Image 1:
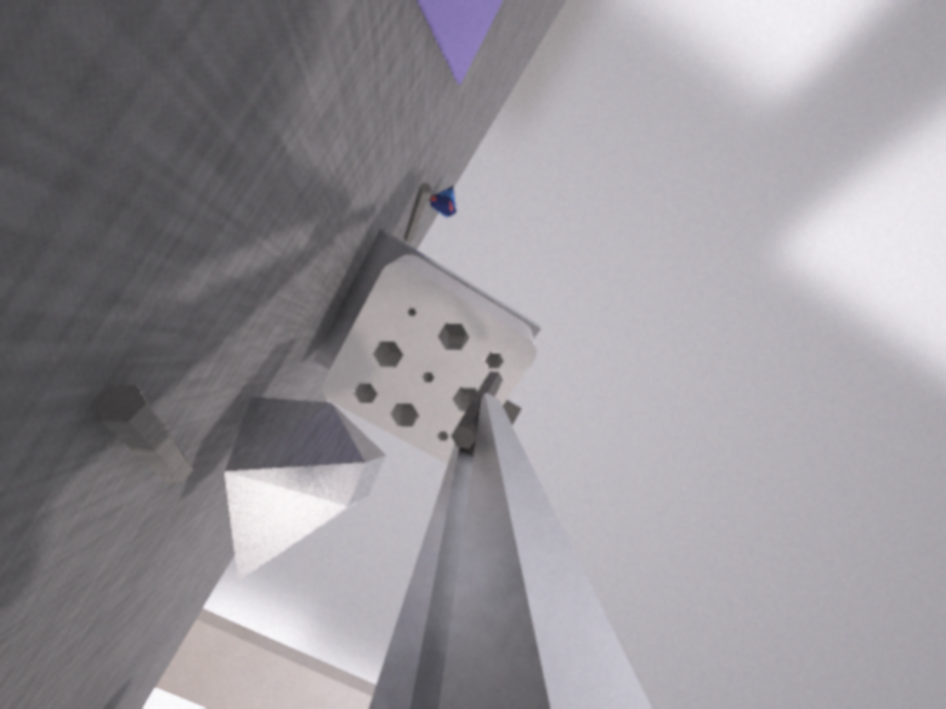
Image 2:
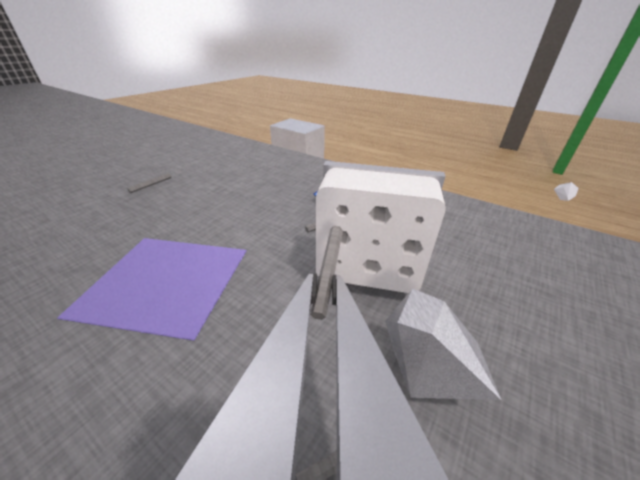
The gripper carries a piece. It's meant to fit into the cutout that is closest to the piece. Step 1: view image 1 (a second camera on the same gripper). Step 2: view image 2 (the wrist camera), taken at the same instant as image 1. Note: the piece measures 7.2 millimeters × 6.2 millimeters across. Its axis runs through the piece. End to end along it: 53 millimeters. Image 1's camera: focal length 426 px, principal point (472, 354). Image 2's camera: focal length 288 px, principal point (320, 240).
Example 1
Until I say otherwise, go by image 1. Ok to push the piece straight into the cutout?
Not yet. Tilt the piece's rear end 9.6° to the right and 4.8° away from the viewer, pivoting on its tip. Then slide it straight in.
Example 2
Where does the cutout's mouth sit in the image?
(493, 360)
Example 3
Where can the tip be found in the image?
(494, 378)
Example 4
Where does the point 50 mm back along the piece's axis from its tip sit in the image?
(465, 433)
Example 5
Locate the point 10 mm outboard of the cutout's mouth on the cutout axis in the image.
(493, 369)
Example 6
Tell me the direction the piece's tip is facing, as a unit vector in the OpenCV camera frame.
[0.21, -0.25, 0.94]
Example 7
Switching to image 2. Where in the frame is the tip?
(336, 229)
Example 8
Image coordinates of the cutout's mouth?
(342, 210)
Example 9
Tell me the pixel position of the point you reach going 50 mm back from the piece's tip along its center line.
(319, 310)
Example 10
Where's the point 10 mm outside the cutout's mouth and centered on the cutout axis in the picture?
(339, 219)
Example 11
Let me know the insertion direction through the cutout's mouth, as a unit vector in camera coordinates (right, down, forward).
[0.21, -0.59, 0.78]
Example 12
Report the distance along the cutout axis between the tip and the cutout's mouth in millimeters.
21 mm
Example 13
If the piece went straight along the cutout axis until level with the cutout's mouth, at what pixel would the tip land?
(342, 210)
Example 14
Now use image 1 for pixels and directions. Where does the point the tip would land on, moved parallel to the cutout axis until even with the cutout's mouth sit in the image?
(494, 360)
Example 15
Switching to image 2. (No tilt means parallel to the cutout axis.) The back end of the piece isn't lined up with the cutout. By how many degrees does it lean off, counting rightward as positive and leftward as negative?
+3.2°
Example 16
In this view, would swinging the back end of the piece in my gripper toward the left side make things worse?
No
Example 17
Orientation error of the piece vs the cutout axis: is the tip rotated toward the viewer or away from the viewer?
Toward
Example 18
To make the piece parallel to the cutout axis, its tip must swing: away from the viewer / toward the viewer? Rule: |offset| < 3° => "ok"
Away
